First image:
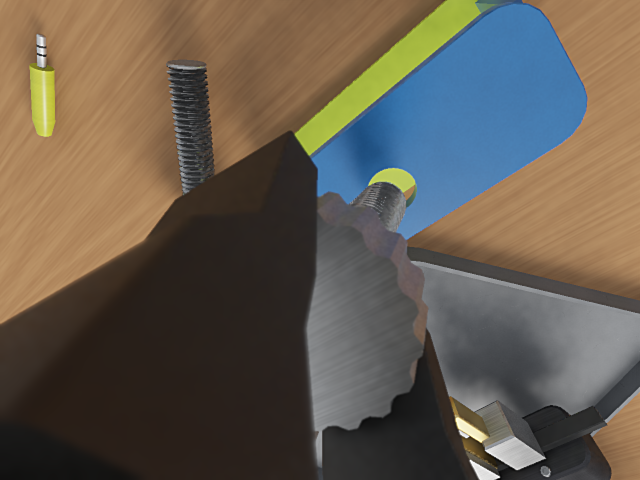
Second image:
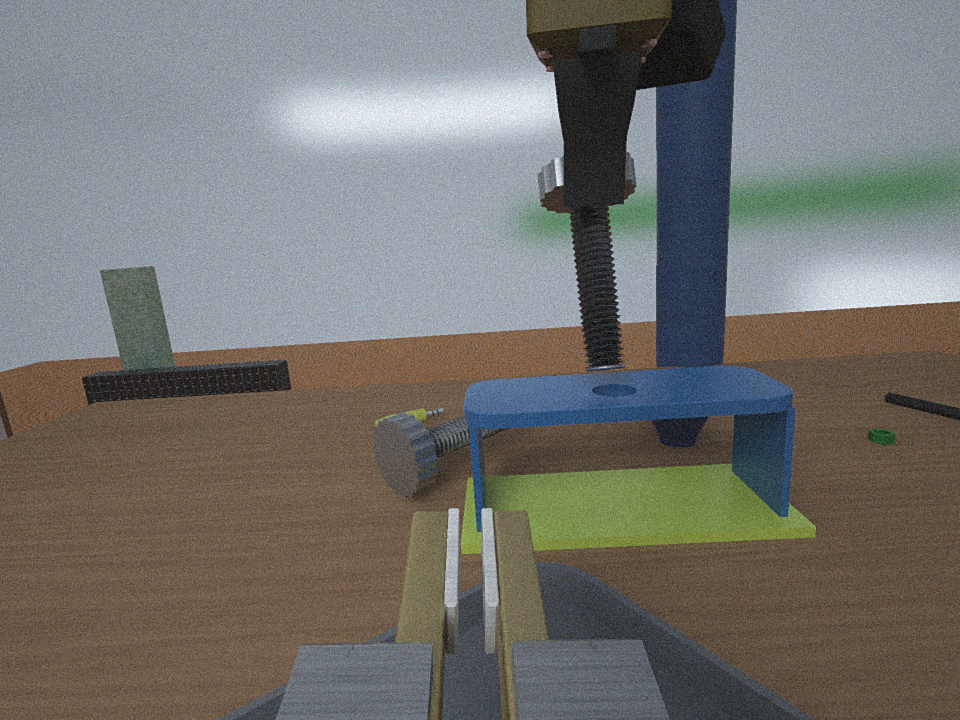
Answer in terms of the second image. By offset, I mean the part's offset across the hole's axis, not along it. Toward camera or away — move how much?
1 mm toward the camera.

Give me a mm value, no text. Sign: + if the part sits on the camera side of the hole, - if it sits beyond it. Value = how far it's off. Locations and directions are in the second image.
-1

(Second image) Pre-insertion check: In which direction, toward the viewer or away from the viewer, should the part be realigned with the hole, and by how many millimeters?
Toward the viewer, 1 mm

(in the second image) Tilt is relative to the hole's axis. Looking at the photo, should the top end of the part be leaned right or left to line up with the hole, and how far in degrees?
Right, 5°

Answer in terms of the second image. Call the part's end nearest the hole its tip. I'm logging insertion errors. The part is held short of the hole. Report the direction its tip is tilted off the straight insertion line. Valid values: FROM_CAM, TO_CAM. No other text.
TO_CAM

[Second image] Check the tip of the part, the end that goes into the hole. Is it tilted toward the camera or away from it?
Toward the camera

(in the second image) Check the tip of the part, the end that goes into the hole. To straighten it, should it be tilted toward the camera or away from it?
Away from it

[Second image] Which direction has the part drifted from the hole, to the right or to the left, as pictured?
It has drifted to the left.

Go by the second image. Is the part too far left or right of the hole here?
left
